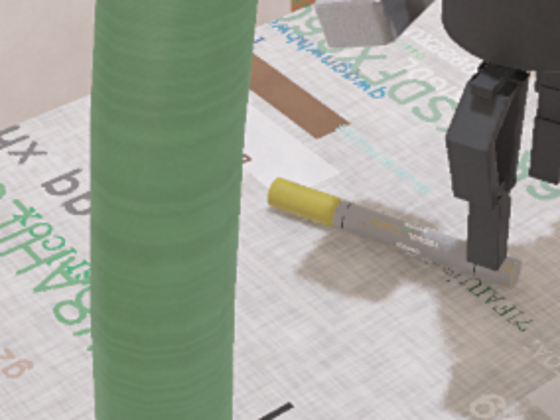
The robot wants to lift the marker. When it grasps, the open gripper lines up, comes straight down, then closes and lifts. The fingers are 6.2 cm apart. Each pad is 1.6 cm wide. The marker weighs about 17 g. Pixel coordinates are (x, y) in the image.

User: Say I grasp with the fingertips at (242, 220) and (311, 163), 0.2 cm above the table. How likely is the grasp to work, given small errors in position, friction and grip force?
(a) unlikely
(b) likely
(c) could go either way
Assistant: b
